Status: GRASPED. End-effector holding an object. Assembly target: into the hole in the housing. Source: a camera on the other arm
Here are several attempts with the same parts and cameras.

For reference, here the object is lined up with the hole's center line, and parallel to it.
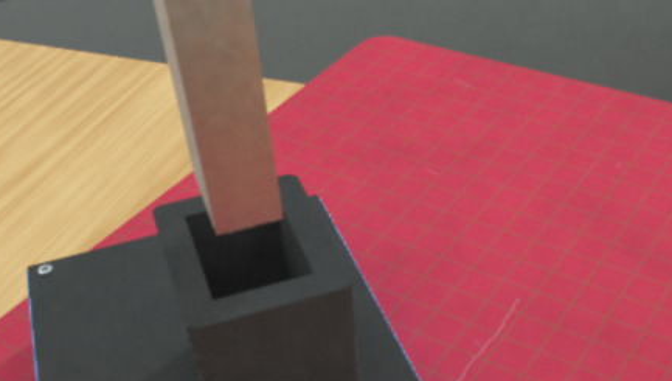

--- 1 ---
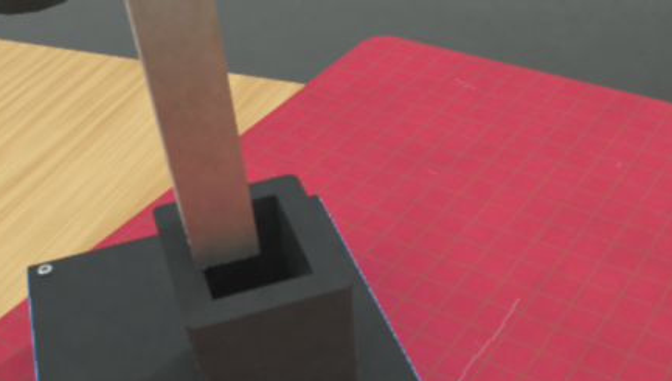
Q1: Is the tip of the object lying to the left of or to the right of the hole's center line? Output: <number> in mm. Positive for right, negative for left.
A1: -5.3

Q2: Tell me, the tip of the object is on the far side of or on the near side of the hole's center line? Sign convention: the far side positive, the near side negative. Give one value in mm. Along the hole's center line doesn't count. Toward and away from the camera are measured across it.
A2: 3.5

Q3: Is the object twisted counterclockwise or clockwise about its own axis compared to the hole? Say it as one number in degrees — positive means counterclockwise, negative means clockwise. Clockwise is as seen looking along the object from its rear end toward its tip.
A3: -1

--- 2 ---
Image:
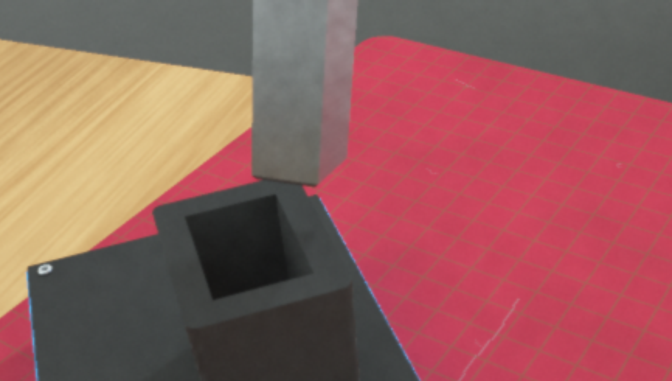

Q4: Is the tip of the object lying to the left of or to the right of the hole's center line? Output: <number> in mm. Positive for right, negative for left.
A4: 13.6

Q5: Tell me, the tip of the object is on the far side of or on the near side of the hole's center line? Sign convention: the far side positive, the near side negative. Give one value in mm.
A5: 0.8

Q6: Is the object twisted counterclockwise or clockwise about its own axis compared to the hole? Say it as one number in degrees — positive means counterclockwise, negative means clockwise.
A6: -33

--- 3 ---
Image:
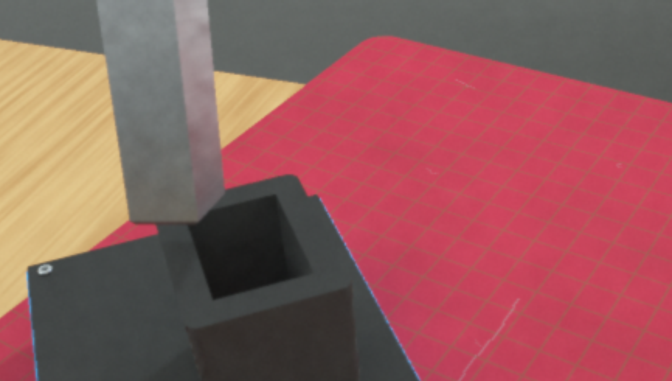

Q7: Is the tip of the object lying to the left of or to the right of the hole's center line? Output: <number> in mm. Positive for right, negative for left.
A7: -11.7

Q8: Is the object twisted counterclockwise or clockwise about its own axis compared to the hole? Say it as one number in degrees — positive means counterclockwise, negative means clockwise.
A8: -23

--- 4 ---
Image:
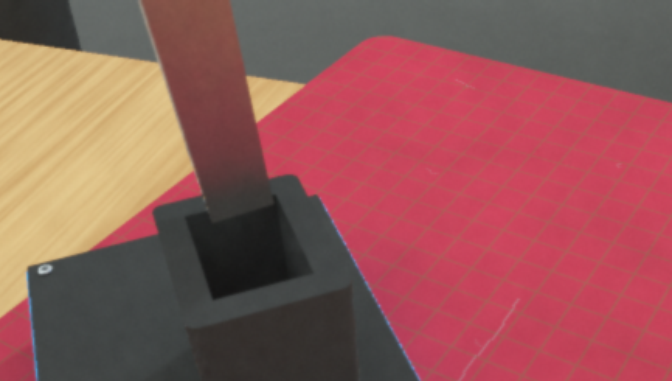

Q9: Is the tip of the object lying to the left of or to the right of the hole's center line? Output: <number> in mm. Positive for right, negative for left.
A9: -0.8

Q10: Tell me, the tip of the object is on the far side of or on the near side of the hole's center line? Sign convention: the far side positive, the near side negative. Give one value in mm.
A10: 10.6

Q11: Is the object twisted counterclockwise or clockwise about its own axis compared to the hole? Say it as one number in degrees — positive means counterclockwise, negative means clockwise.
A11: 0

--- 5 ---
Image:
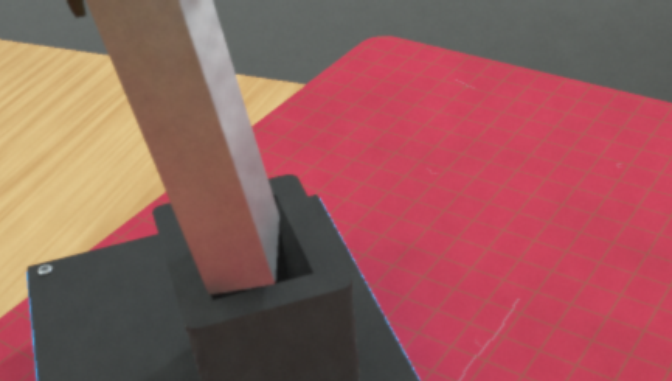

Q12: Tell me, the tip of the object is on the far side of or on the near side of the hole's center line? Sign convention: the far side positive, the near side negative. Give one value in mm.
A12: -7.2

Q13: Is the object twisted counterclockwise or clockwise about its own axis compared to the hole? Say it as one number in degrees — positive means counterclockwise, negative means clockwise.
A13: -17

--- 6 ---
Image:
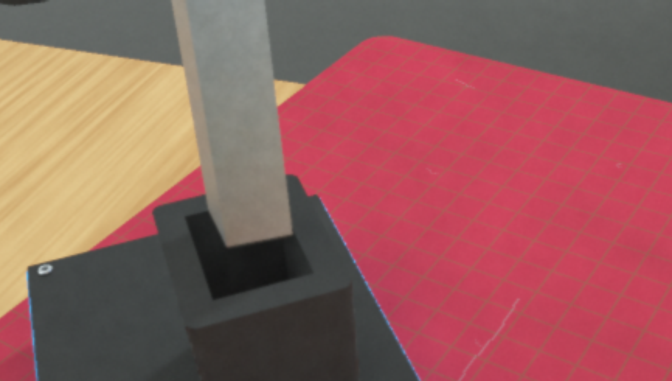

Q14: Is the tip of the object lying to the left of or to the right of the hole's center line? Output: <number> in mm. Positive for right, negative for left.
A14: 1.3

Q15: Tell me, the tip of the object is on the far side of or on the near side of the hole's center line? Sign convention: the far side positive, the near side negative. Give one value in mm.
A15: 0.2

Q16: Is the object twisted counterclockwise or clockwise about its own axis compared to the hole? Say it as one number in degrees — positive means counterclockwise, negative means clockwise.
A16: 0

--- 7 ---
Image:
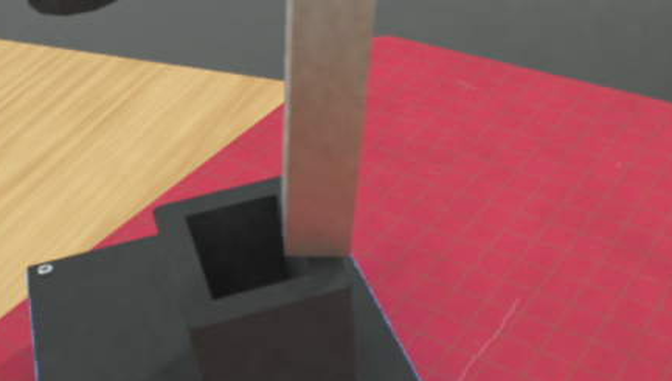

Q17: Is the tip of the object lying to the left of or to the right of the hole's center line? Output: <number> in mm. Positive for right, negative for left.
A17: 14.8

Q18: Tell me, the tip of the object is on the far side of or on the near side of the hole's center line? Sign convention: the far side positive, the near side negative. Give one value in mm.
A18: 0.2

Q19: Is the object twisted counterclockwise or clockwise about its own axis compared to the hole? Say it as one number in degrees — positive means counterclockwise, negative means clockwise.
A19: -14
